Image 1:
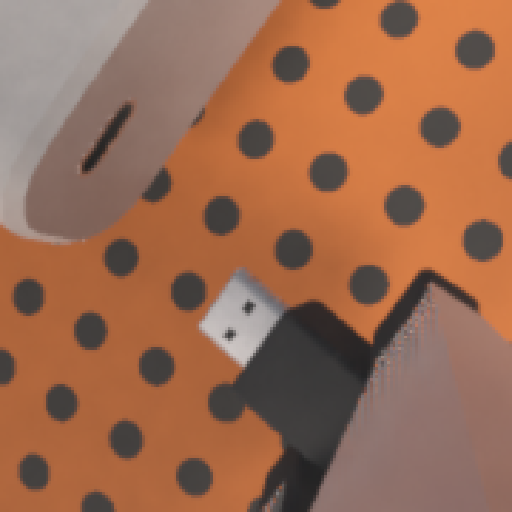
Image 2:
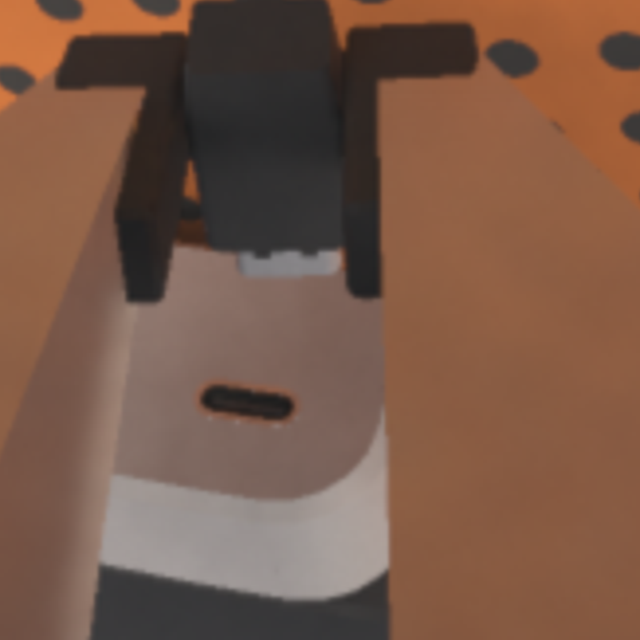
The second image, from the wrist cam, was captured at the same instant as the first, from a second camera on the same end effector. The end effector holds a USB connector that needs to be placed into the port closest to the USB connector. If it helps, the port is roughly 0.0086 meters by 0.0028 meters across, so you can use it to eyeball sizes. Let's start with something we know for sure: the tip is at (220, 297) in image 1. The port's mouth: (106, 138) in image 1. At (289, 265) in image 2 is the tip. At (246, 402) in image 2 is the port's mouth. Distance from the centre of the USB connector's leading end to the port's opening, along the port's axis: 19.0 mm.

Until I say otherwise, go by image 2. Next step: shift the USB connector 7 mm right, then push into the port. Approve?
No. That move goes the wrong way. Swing the USB connector's tail end 4° left, pivoting on its tip. Roll it 13° clockwise, as seen from its tail end. Move the USB connector 7 mm left. Then guide it straight in.
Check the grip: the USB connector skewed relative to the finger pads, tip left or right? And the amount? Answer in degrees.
0°
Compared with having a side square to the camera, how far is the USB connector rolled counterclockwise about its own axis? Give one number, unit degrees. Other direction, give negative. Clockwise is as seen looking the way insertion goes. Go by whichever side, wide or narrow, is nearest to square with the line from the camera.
-7
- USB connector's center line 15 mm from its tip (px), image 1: (332, 395)
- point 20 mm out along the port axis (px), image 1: (252, 252)
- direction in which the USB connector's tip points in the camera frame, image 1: [-0.77, -0.62, 0.14]
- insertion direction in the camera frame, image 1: [-0.80, -0.57, 0.17]
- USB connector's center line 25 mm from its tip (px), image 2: (260, 50)
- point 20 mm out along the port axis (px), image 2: (204, 278)
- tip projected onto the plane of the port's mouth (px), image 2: (320, 384)
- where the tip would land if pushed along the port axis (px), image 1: (87, 190)
